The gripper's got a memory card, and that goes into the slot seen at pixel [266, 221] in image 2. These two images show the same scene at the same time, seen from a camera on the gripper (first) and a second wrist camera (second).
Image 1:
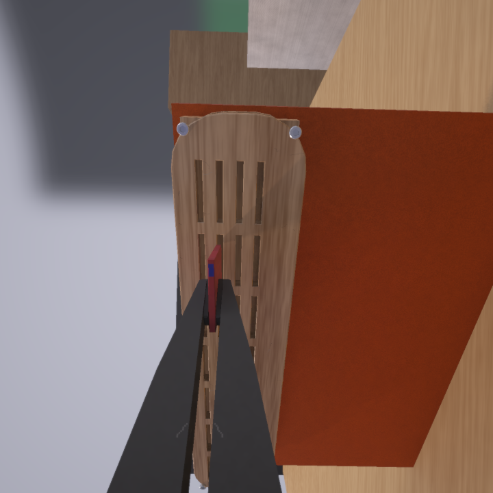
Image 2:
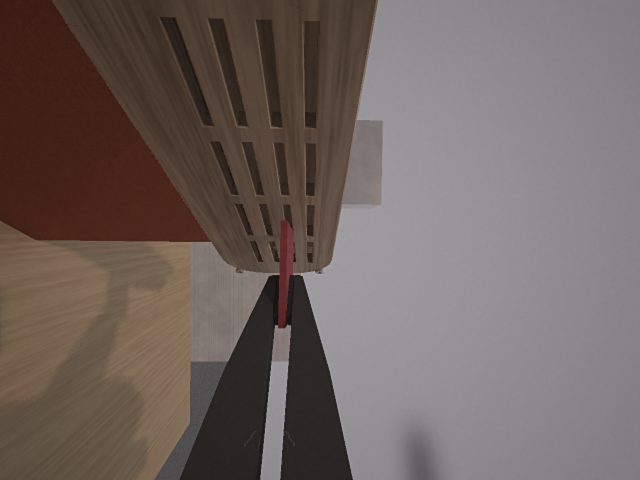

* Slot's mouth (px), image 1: [238, 261]
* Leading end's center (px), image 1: [219, 273]
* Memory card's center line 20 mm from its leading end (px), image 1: [214, 286]
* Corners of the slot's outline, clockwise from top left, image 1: [235, 235], [241, 235], [240, 286], [235, 286]
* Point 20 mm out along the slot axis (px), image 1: [237, 287]
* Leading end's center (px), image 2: [287, 226]
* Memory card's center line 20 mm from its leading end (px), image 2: [286, 286]
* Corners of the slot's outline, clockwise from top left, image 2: [258, 204], [266, 204], [273, 236], [267, 236]
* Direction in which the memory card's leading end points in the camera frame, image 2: [0.01, -0.99, 0.12]
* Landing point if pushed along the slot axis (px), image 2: [288, 217]
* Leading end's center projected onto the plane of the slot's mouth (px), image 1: [219, 268]
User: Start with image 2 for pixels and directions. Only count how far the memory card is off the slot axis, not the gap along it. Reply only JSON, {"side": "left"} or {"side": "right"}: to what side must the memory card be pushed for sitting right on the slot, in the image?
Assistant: {"side": "left"}
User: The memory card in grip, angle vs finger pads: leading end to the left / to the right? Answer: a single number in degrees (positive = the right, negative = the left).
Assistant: 1
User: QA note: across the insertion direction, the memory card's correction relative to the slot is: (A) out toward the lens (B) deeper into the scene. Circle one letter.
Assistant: B
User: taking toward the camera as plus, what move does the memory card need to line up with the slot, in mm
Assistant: -4.5 mm
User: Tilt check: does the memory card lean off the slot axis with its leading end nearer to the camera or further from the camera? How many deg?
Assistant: 17° nearer
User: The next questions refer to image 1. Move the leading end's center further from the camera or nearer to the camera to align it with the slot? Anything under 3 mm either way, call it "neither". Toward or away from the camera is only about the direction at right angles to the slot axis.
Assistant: Nearer
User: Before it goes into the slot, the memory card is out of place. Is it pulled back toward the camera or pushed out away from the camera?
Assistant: Pushed out
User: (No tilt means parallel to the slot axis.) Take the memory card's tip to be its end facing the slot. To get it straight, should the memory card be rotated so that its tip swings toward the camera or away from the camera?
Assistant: Toward the camera
